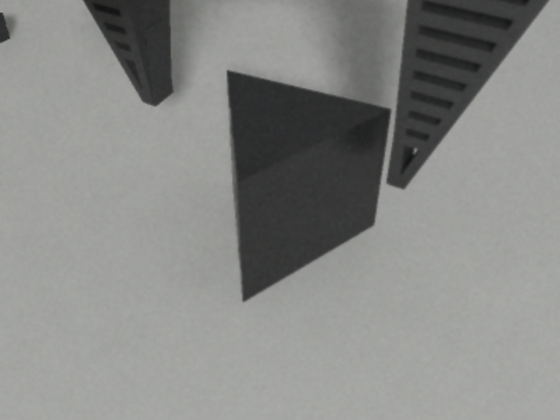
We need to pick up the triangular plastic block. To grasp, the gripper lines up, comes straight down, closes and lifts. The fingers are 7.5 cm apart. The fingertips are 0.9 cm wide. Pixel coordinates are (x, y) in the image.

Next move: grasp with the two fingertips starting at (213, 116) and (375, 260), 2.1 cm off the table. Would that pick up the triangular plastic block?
Yes.
